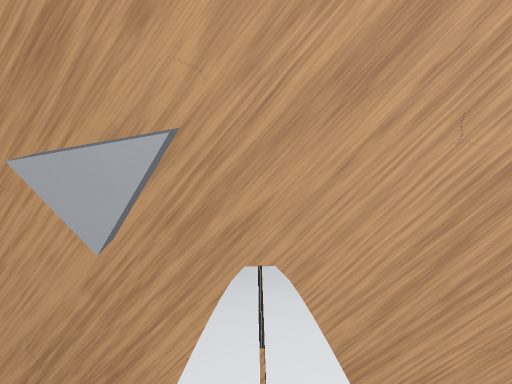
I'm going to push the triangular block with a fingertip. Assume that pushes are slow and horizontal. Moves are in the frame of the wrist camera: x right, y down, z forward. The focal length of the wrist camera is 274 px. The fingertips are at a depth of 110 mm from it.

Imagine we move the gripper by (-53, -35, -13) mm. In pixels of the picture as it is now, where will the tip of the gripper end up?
(110, 188)

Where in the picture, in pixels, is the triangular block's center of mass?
(99, 181)

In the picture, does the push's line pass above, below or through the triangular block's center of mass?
Through it

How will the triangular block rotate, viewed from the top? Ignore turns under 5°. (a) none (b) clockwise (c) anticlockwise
a

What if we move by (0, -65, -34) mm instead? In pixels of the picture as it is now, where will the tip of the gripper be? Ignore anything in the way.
(262, 80)
